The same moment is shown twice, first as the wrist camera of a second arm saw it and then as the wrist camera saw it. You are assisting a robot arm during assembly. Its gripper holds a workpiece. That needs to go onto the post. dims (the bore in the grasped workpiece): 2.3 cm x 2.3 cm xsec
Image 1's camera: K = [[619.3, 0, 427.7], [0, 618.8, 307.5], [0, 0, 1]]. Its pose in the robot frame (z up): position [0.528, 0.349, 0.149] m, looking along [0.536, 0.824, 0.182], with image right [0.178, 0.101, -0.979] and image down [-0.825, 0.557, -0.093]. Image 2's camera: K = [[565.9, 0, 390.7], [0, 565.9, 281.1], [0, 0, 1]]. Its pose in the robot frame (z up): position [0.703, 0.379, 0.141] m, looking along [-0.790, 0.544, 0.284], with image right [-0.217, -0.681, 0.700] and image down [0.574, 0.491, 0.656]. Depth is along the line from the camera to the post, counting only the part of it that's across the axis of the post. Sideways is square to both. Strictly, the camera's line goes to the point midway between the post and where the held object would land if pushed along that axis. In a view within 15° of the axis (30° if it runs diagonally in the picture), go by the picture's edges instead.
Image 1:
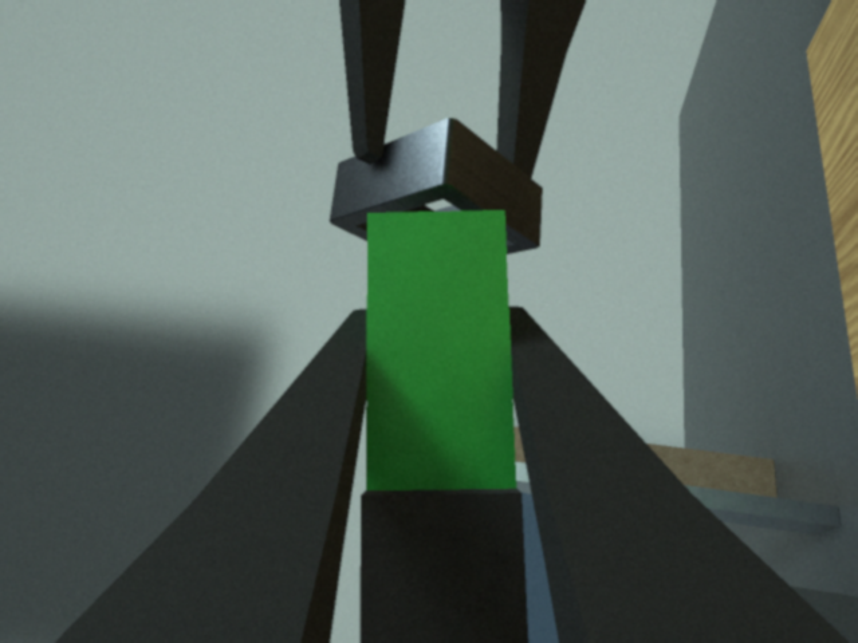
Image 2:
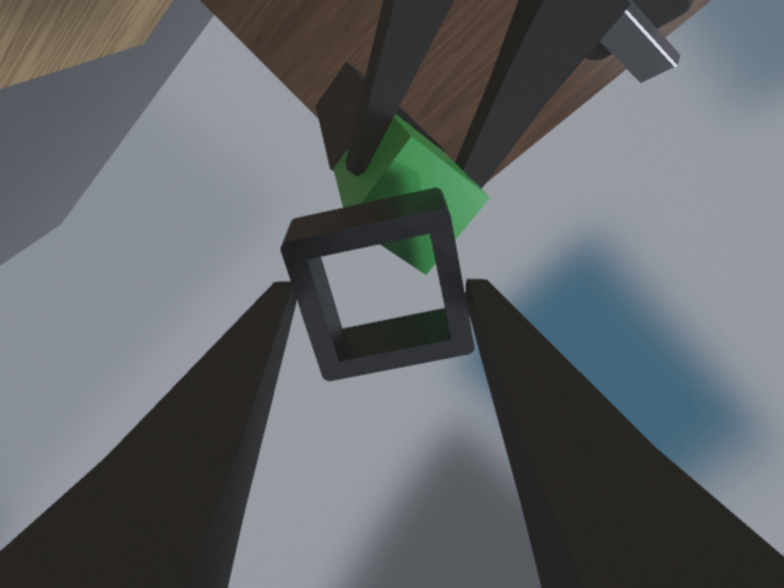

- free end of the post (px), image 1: (436, 233)
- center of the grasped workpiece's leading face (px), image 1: (435, 235)
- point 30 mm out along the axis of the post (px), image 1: (433, 82)
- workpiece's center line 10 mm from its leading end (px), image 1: (439, 190)
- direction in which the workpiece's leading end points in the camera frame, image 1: [-0.09, 0.95, -0.28]
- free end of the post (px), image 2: (419, 210)
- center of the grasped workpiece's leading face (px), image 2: (381, 271)
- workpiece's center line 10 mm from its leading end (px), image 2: (381, 293)
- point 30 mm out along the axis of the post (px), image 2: (455, 269)
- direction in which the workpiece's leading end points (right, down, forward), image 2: [-0.02, -0.44, 0.90]
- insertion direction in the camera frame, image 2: [-0.16, -0.44, 0.89]
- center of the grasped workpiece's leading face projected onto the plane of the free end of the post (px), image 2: (378, 262)
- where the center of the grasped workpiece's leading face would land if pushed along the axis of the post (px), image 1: (435, 257)

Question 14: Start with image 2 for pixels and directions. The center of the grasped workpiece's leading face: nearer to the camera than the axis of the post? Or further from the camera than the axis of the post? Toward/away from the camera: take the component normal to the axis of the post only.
further

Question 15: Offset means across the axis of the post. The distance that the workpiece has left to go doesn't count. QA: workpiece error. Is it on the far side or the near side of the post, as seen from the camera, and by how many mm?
Far side, 7.3 mm

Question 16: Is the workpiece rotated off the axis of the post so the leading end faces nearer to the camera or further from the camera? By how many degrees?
further, 3 degrees

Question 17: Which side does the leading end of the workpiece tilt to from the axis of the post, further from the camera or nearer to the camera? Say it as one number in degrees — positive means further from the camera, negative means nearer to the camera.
3

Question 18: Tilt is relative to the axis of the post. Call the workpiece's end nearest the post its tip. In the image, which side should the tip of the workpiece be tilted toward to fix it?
Left

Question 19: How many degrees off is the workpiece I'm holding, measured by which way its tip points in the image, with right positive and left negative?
7°

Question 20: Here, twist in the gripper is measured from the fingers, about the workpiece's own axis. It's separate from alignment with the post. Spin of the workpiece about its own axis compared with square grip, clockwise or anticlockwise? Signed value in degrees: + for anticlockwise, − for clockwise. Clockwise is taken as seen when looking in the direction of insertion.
12

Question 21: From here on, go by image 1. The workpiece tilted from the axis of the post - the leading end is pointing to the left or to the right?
left

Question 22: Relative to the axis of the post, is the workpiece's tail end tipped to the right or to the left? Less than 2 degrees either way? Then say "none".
right
